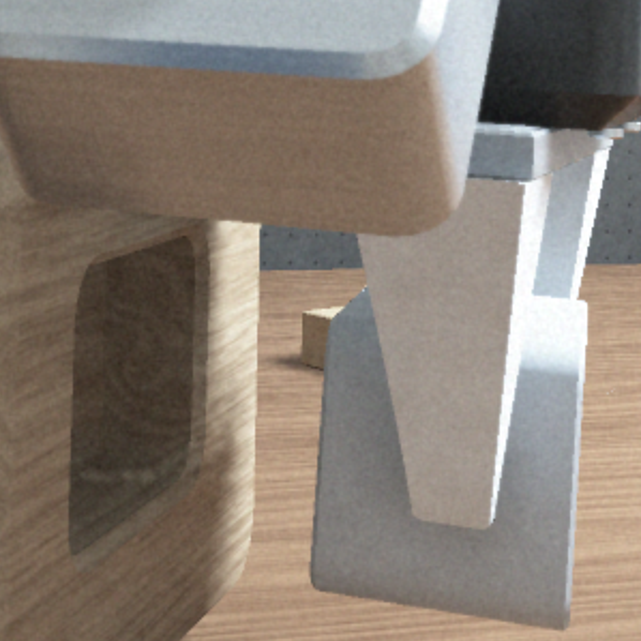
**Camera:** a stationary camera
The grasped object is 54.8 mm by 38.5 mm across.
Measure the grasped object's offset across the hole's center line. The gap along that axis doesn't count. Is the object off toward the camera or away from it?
away
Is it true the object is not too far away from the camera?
No
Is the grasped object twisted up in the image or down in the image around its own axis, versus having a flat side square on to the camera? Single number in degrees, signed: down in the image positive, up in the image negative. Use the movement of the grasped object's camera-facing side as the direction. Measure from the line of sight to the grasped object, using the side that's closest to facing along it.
+12.0
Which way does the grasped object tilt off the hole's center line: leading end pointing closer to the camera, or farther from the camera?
closer
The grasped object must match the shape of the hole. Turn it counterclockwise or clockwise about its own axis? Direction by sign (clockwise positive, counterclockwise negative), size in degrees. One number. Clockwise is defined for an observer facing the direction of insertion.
-1.0
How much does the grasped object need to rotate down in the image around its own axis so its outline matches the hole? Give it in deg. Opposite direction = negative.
+1.0
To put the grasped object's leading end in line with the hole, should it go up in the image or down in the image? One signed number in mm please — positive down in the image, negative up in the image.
-2
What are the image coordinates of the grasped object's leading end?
(345, 418)
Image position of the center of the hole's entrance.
(146, 382)
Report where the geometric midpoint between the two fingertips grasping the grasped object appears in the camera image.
(489, 471)
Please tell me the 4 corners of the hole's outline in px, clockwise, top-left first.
(81, 273), (207, 232), (201, 473), (72, 569)
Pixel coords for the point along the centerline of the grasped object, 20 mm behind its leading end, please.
(475, 437)
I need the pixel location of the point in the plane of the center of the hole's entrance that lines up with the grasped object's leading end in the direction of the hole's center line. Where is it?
(164, 399)
